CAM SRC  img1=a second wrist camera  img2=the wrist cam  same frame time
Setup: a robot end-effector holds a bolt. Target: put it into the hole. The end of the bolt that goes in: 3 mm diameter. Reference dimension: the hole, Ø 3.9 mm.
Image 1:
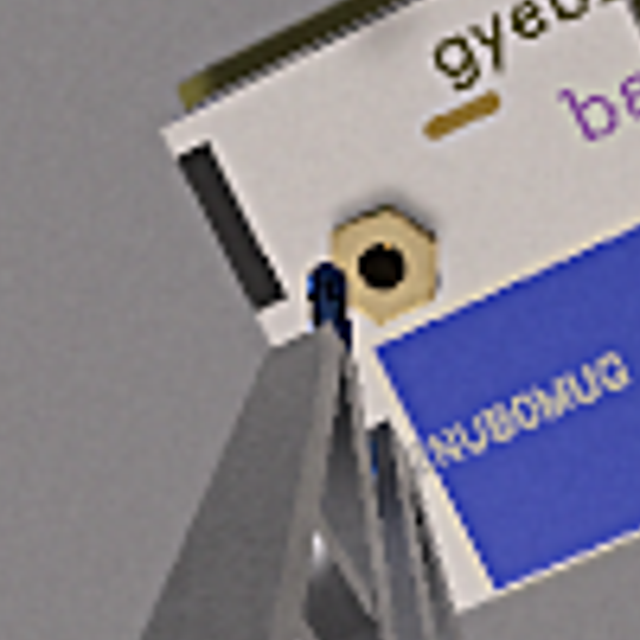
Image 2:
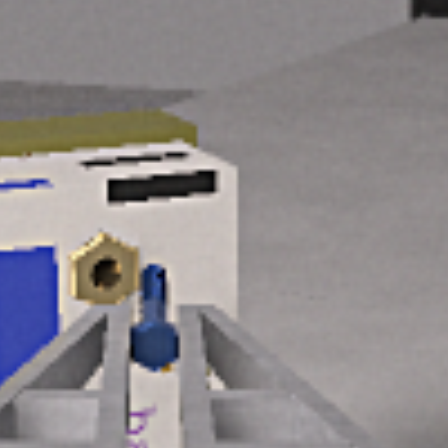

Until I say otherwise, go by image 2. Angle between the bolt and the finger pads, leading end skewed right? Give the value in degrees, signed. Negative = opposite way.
0

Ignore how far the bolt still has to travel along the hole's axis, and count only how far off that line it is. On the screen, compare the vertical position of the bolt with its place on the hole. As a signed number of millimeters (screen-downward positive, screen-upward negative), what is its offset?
-2.2 mm

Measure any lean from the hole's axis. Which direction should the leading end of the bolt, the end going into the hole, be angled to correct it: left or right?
left

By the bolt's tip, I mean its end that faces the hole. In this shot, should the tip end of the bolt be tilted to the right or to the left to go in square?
It should be tilted to the left.

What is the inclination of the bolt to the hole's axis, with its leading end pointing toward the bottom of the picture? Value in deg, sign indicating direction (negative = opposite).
-1
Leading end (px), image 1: (327, 279)
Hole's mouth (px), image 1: (382, 267)
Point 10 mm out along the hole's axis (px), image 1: (368, 295)
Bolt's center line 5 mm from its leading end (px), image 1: (329, 314)
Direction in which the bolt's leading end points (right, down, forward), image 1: [0.00, -0.44, 0.90]
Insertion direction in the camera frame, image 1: [0.16, -0.15, 0.98]
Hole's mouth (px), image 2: (106, 273)
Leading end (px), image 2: (153, 276)
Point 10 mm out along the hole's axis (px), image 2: (132, 295)
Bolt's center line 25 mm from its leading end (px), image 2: (154, 346)
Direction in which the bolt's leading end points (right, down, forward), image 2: [0.01, -0.30, 0.95]
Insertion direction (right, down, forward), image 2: [-0.32, -0.27, 0.91]
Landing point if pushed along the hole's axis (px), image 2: (125, 254)
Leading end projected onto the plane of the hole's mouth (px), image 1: (344, 250)
